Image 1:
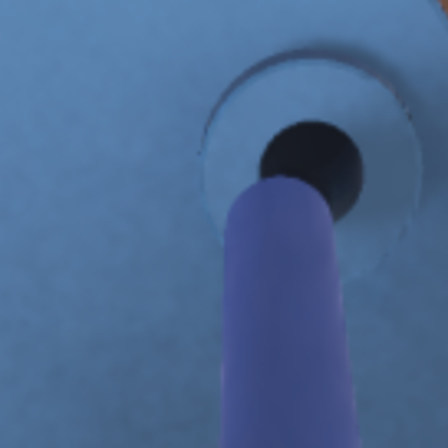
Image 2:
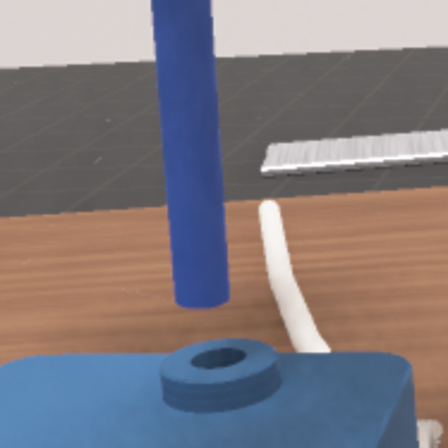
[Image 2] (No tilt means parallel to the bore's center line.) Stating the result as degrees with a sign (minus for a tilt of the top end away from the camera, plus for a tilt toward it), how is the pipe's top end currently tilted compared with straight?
+4°
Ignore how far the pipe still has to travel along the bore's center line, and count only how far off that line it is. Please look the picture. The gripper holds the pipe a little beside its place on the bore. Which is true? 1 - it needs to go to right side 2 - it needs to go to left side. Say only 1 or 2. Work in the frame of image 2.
1
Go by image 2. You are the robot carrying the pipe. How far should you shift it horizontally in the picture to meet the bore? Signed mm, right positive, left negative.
+1 mm
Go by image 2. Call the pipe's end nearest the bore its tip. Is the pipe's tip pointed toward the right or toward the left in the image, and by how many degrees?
Toward the left, 3°
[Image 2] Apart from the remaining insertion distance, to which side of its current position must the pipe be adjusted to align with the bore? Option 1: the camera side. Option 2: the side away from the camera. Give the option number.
2
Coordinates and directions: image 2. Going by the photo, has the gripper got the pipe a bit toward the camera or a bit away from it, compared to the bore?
A bit toward the camera, 3 mm.
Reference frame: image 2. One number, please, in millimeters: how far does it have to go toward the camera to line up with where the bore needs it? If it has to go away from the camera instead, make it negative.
-3 mm
